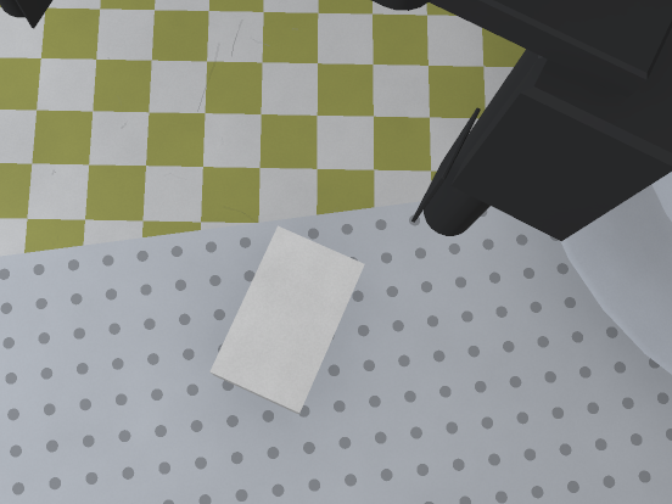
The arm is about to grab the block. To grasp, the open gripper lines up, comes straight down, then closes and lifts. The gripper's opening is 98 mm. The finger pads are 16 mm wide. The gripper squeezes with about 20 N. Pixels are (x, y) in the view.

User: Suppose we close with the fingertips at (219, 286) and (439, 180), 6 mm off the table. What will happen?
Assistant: A finger catches its edge, and pushes it aside.
